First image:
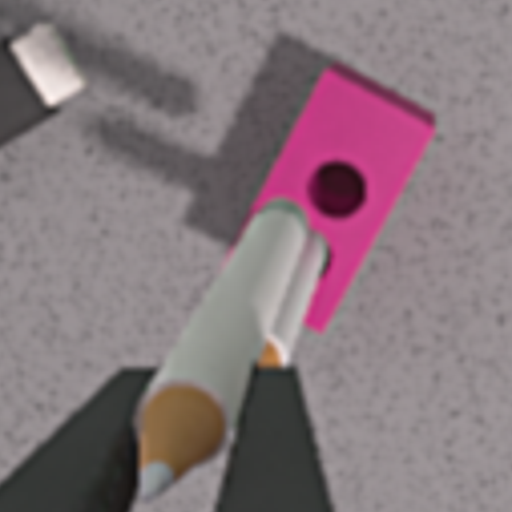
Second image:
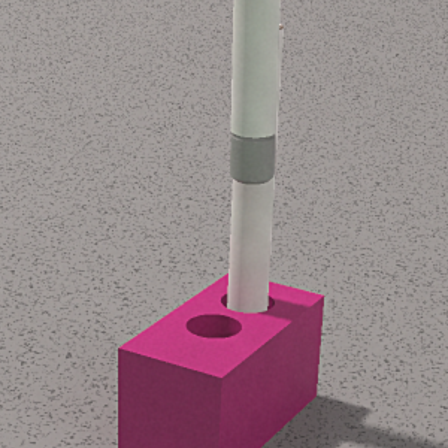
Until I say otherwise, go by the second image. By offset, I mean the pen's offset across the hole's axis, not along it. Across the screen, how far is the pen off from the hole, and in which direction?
7.2 mm to the right

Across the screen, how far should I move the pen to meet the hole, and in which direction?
7.2 mm to the left
